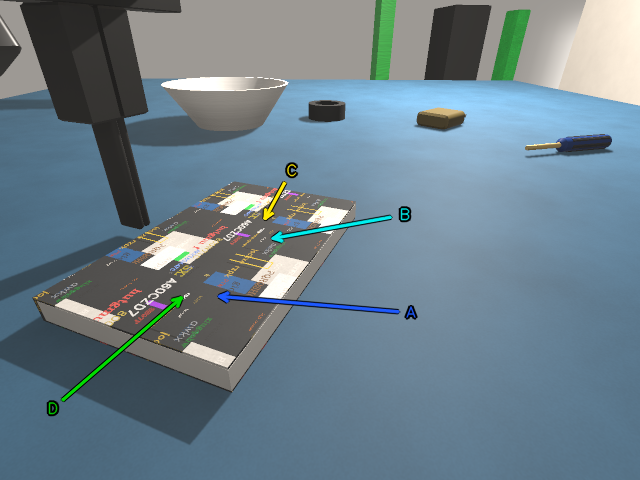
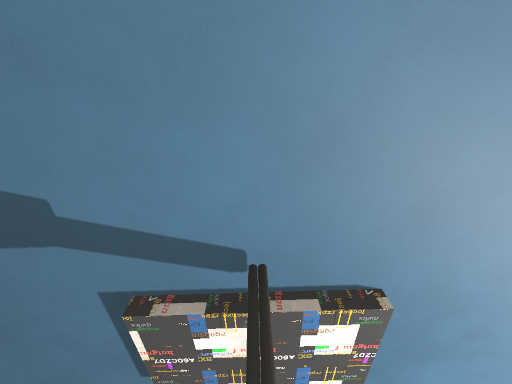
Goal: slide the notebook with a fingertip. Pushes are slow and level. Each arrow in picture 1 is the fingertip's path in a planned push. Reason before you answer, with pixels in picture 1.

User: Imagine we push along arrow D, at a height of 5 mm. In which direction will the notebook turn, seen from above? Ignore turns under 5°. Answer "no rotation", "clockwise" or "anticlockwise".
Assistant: Center of mass: (233, 248)
Path: (63, 399) to (181, 298)
Looking along the push, its line passes 1 mm right of the center of mass.
That leaves almost no lever to turn it.
Answer: no rotation
